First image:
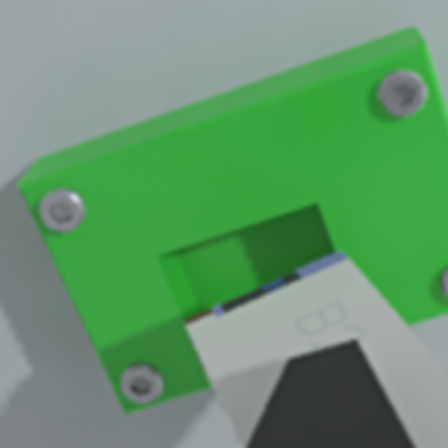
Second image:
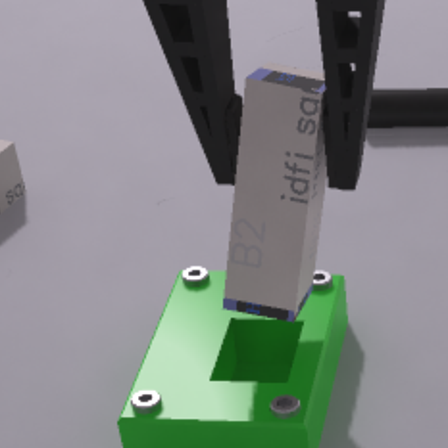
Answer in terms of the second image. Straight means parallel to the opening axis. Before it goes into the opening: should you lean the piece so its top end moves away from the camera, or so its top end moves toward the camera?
toward
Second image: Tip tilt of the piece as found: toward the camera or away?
As found, the tip is tilted 13° toward the camera.
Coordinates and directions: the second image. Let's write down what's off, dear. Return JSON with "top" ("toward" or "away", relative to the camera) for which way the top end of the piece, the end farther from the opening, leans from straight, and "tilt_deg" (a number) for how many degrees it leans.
{"top": "away", "tilt_deg": 13}
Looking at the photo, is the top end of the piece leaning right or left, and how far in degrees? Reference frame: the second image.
Right, 13°
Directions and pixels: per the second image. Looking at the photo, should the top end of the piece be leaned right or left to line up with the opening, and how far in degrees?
Left, 13°
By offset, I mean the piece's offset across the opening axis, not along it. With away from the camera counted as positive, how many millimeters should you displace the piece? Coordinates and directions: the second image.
-1.8 mm
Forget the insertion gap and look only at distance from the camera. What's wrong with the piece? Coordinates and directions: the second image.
Too far from the camera.
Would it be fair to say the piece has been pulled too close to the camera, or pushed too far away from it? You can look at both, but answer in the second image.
pushed
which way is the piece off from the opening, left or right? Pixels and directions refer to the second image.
right
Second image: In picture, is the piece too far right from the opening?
Yes
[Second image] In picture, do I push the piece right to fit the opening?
No
